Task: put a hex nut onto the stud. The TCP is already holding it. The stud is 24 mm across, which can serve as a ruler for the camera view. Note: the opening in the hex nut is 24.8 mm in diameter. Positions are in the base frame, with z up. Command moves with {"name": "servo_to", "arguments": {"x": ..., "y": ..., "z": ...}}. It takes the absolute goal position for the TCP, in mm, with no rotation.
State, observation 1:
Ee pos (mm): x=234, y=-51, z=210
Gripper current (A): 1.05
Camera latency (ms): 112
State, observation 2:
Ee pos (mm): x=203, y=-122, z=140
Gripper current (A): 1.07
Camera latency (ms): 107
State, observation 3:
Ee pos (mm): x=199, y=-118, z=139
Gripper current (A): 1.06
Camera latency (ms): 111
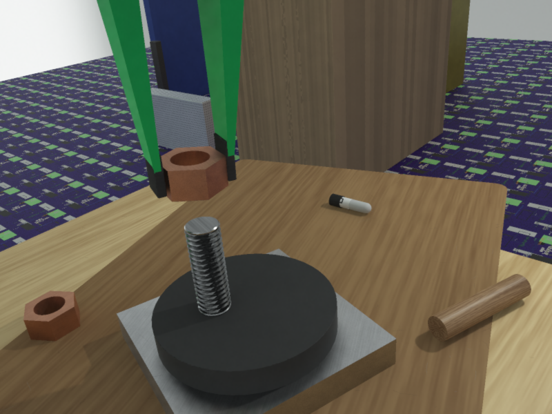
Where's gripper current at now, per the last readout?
1.06 A
